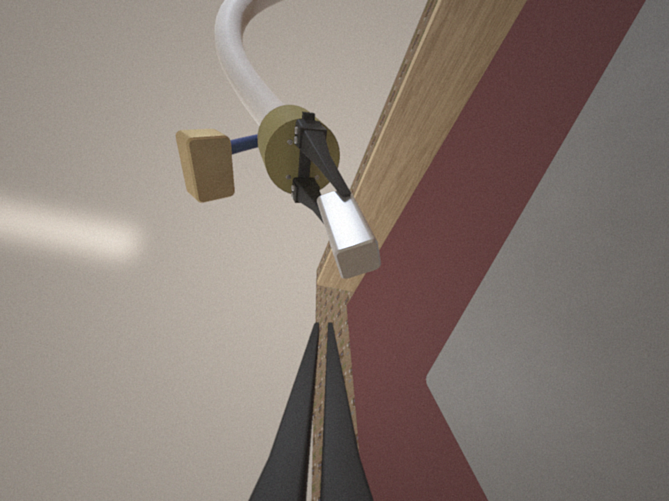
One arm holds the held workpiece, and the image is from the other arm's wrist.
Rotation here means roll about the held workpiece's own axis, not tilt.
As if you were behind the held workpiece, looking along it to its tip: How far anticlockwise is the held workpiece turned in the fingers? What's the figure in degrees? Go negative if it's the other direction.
-23
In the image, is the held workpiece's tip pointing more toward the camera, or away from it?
Toward
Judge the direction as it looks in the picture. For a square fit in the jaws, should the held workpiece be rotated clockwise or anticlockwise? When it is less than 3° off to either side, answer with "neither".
Clockwise
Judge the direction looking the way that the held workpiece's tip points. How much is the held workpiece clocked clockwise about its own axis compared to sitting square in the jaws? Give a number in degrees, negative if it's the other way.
23
